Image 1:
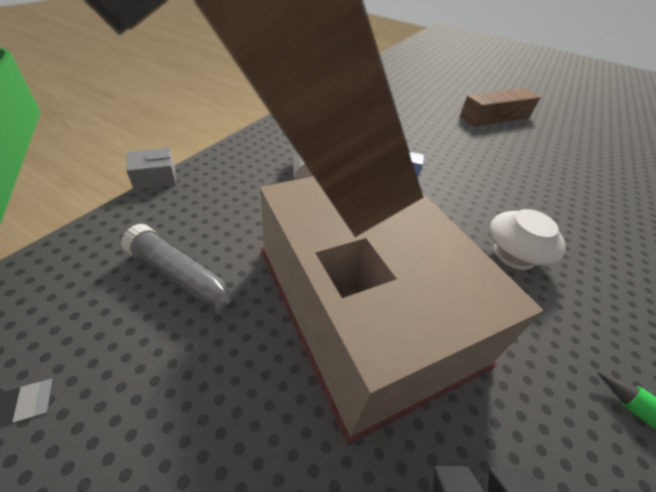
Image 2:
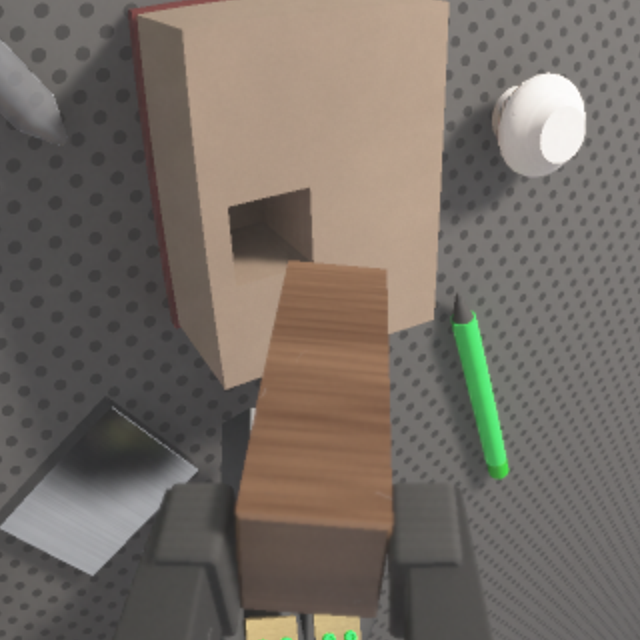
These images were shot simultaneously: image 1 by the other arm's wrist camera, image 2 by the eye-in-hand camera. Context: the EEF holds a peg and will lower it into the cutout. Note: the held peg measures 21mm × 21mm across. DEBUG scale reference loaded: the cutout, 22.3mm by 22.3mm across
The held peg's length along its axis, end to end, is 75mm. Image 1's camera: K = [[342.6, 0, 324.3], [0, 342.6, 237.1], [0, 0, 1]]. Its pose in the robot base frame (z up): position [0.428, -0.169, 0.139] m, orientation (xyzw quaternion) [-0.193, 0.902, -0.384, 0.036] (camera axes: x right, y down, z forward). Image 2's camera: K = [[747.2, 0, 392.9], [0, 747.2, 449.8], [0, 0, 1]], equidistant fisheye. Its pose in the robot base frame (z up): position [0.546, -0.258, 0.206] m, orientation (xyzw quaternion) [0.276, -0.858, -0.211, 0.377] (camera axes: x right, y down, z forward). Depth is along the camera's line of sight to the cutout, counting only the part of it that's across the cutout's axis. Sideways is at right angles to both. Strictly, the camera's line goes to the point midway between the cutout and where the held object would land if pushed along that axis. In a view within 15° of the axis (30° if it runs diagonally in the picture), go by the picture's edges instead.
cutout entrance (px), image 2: (272, 236)
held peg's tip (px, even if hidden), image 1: (373, 194)
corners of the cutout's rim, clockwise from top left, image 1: (314, 252), (366, 237), (397, 279), (341, 298)

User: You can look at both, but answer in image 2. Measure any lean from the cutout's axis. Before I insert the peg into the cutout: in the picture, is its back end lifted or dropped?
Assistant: Dropped

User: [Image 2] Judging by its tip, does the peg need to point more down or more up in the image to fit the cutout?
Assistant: down
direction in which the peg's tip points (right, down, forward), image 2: [-0.02, -0.65, 0.76]
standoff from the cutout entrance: 35 mm
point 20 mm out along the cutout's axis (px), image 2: (307, 267)
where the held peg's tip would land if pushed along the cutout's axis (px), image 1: (355, 271)
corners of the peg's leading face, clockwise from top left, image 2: (291, 262), (383, 270), (374, 347), (287, 339)
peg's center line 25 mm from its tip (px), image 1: (341, 130)
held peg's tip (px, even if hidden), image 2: (333, 305)

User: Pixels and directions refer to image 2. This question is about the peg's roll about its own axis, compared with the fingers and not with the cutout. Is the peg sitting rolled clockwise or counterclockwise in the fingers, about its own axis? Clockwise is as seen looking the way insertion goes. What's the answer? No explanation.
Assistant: clockwise
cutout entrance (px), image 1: (355, 265)
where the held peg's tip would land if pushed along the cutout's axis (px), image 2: (269, 247)

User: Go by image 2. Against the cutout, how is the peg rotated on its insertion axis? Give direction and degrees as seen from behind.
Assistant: Clockwise 6°

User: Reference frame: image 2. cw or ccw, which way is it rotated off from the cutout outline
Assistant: cw

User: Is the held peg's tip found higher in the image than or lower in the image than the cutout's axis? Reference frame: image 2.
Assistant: lower

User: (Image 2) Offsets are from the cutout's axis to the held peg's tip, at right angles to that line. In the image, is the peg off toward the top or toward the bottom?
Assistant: Bottom

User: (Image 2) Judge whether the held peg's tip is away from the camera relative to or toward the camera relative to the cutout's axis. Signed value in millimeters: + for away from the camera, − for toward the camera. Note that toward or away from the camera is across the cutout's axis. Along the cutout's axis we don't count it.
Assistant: +1

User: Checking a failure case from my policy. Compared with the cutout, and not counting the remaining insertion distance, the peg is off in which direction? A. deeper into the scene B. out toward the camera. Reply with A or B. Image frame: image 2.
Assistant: A
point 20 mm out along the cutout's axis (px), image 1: (364, 225)

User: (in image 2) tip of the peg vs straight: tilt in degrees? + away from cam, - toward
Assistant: +21°

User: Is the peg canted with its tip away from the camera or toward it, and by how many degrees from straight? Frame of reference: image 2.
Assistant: Tip away from the camera, 21°

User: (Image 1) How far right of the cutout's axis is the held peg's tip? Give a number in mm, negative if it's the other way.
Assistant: +1

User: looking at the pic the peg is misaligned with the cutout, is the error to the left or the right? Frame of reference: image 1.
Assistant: to the right
